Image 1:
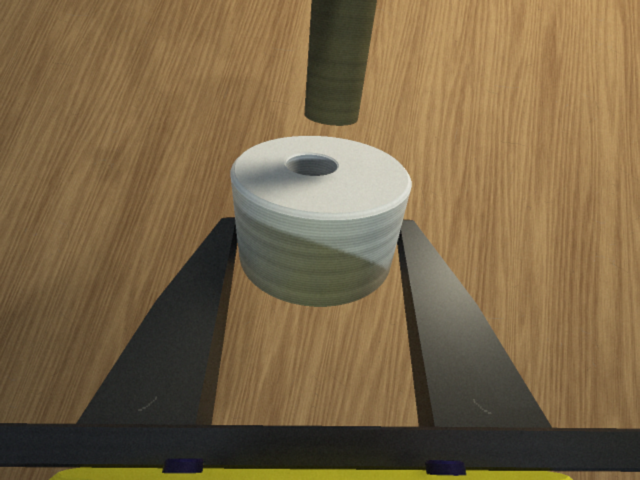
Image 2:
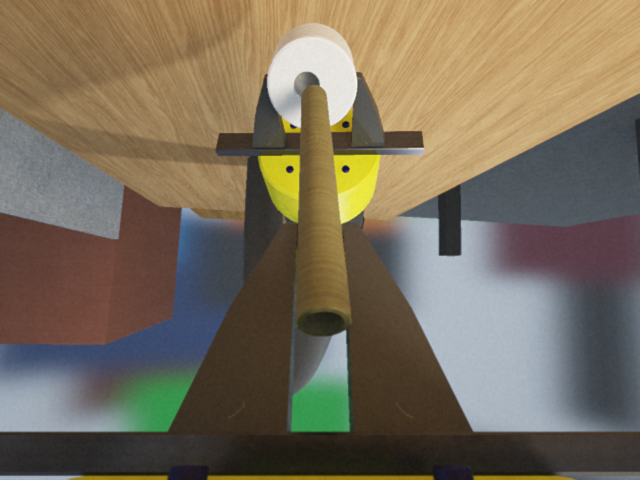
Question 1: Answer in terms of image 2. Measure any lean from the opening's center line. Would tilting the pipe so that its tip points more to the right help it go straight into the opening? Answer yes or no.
yes

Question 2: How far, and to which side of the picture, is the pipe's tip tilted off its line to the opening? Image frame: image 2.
1.7° to the left

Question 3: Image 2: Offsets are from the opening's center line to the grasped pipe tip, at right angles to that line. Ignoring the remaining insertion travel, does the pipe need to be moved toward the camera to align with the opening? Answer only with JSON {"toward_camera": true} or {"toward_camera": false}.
{"toward_camera": true}

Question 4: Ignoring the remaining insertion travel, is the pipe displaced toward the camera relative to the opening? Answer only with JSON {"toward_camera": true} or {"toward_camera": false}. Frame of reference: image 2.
{"toward_camera": false}

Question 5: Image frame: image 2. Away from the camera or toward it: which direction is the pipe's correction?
Toward the camera.

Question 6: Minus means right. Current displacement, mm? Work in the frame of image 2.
-3.6 mm

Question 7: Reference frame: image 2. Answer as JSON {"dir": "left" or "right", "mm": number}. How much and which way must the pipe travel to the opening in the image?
{"dir": "left", "mm": 3.6}

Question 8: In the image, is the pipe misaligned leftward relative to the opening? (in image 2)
No
